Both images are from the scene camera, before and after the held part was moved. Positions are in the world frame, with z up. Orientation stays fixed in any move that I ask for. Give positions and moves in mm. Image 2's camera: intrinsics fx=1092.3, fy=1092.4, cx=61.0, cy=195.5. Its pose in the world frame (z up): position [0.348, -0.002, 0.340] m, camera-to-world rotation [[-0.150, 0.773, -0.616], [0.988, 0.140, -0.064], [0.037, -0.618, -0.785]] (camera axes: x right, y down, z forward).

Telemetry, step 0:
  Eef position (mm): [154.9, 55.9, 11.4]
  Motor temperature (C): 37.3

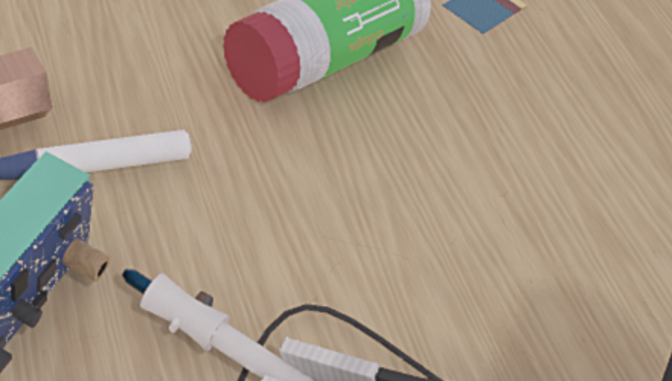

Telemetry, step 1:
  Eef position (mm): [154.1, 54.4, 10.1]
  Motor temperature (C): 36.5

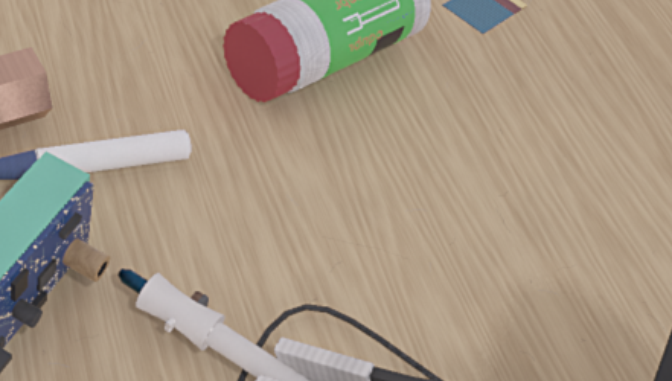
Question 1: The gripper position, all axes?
[154.1, 54.4, 10.1]
